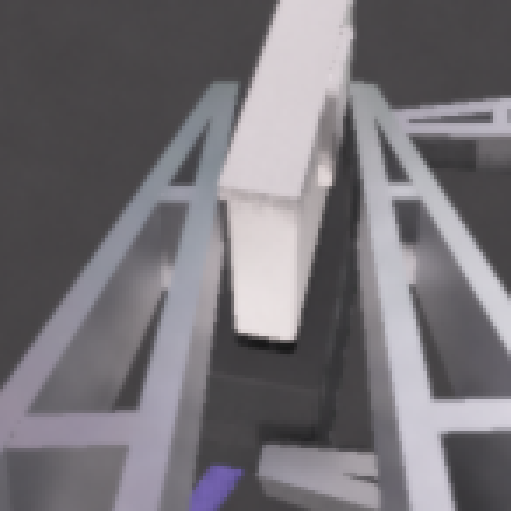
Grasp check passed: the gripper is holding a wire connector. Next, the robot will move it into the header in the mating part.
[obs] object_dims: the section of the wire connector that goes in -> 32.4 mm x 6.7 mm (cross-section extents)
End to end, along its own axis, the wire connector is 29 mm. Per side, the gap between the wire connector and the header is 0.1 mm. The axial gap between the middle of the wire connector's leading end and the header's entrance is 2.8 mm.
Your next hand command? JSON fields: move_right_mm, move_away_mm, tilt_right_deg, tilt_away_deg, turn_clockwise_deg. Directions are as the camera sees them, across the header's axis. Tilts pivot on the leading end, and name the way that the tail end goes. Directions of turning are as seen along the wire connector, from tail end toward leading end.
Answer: {"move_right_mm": 0.0, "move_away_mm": -0.1, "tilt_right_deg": 0, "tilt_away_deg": 0, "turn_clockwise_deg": 0}
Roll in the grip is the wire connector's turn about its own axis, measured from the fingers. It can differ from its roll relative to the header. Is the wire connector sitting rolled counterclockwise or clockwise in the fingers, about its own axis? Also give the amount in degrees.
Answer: Clockwise, 11°
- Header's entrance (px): (295,222)
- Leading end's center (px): (296,209)
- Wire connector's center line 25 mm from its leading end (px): (299,75)
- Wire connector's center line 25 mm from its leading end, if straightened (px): (299,74)
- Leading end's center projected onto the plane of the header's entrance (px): (295,221)
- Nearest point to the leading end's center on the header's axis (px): (296,209)
